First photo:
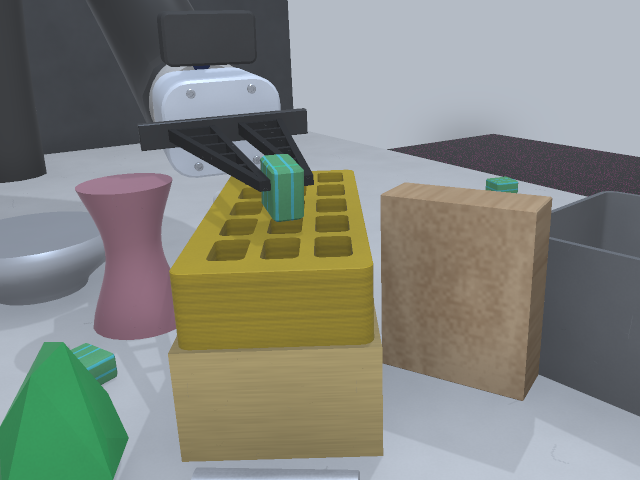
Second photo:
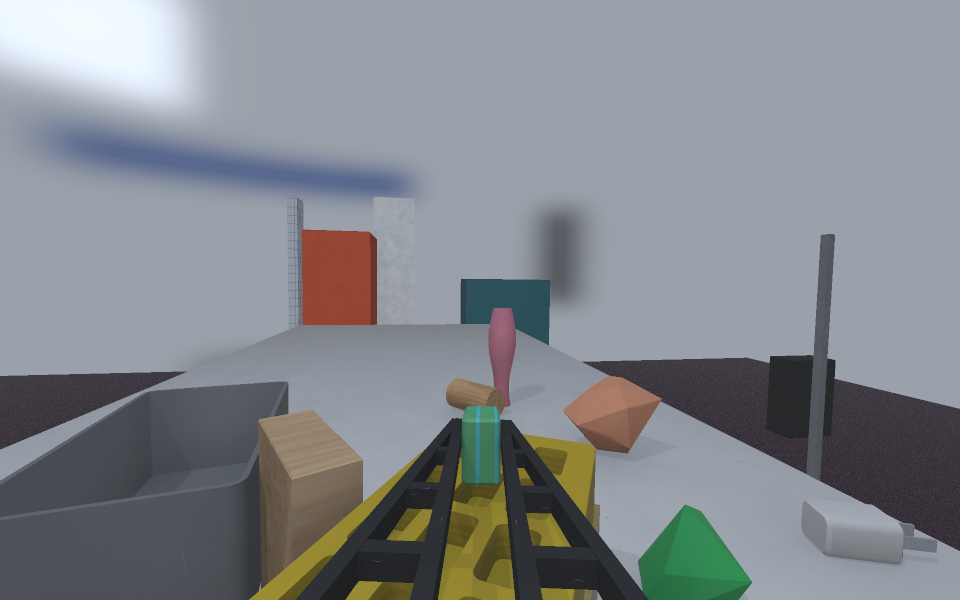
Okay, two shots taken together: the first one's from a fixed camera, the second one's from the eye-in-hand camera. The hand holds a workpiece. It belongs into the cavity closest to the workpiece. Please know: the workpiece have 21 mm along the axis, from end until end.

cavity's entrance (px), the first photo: (285, 225)
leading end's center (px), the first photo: (282, 211)
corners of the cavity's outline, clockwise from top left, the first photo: (271, 217), (303, 216), (301, 233), (266, 234)
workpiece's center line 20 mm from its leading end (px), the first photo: (281, 164)
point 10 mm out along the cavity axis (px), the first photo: (284, 201)
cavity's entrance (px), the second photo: (479, 486)
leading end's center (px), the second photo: (481, 473)
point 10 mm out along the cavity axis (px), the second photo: (479, 458)
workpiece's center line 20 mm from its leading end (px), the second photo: (481, 414)
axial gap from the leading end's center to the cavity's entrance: 5.5 mm
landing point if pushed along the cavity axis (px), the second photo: (480, 488)
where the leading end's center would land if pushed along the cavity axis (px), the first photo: (283, 224)

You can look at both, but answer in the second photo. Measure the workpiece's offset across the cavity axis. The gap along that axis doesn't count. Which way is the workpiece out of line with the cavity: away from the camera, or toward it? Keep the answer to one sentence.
It is out of line toward the camera.

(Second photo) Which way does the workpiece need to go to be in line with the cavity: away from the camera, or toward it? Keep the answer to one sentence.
It needs to go away from the camera.

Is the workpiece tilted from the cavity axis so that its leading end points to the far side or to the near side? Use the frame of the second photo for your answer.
near side

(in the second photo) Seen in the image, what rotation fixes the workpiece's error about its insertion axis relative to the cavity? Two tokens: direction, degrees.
clockwise 19

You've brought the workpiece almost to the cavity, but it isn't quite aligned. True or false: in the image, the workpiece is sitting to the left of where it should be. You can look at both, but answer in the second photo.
False

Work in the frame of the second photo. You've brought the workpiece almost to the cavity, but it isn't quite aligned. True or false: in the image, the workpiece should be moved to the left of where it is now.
True
